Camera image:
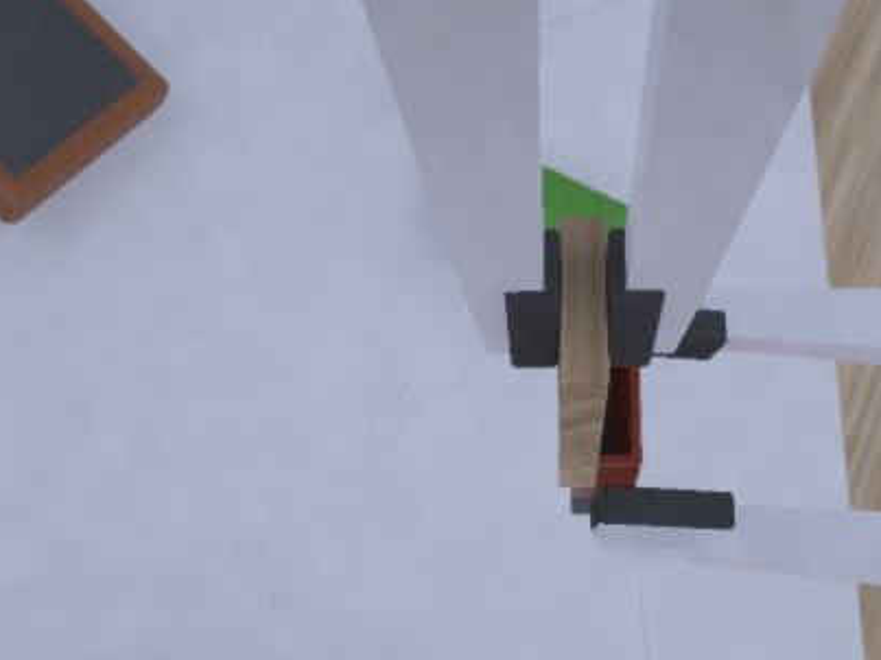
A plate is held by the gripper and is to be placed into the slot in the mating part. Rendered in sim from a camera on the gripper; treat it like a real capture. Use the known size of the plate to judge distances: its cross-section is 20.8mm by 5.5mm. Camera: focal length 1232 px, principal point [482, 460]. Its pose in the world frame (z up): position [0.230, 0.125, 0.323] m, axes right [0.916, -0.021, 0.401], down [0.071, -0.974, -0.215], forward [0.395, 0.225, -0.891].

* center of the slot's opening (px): [606, 385]
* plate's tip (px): [576, 422]
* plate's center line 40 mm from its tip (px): [582, 324]
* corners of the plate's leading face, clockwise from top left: [557, 359], [593, 358], [594, 487], [558, 487]
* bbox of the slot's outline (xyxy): [583, 319, 630, 454]
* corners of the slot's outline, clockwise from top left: [583, 319], [627, 319], [630, 454], [585, 454]
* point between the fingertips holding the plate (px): [580, 335]
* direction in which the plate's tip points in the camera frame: [0.05, 0.27, 0.96]
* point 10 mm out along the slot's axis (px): [609, 363]
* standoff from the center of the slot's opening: 0.4 mm
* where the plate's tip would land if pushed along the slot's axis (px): [575, 423]
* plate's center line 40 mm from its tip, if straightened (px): [582, 324]

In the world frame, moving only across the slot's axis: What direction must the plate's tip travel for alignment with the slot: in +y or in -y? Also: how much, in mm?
+y, 5.9 mm

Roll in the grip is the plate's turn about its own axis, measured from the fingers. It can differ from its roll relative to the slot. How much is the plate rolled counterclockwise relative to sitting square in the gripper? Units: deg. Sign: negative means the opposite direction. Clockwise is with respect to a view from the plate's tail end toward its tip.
0

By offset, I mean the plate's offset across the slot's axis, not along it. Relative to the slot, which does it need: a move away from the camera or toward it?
away

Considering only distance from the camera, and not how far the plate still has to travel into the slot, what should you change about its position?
Move it farther from the camera

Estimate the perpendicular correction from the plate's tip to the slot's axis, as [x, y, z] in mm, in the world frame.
[4.6, 5.9, 2.0]

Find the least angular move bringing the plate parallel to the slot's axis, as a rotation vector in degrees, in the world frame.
[0, 0, 0]

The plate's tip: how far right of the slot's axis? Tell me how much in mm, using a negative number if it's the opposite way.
-4.2

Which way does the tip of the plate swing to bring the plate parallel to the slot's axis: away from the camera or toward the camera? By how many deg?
0°

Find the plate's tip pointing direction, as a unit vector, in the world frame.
[0.45, -0.05, -0.89]
